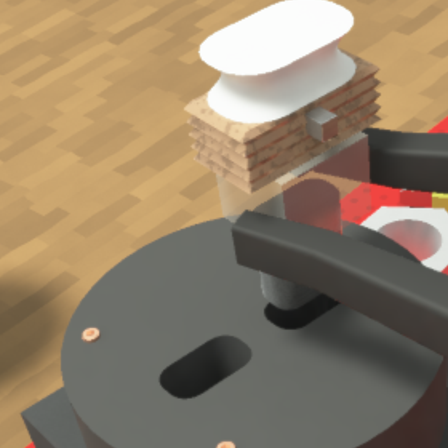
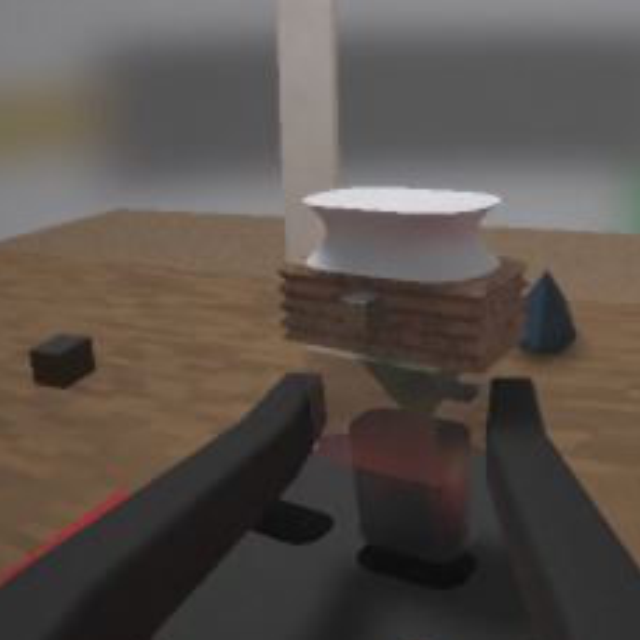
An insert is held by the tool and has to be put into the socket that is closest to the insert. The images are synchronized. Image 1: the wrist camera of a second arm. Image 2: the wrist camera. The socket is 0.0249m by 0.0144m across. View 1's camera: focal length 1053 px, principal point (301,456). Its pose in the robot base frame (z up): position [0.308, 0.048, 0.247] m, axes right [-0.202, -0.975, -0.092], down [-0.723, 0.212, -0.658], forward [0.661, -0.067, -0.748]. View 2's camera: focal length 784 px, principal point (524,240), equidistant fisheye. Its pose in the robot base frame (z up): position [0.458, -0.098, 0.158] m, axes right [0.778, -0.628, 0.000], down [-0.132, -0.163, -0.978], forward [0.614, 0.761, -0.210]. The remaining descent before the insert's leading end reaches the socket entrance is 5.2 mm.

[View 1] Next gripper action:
It's lined up and straight, so guide it straight in.
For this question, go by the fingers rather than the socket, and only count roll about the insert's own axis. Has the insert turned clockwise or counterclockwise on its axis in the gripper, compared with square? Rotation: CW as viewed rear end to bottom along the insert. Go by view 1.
clockwise
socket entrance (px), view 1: (307,300)
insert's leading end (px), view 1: (304,284)
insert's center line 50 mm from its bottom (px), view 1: (285,113)
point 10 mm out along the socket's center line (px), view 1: (304,271)
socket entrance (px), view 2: (416,560)
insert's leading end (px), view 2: (416,538)
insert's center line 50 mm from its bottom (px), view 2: (403,303)
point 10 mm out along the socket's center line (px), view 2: (412,520)
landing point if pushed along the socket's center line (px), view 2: (417,559)
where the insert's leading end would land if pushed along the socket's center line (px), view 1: (306,299)
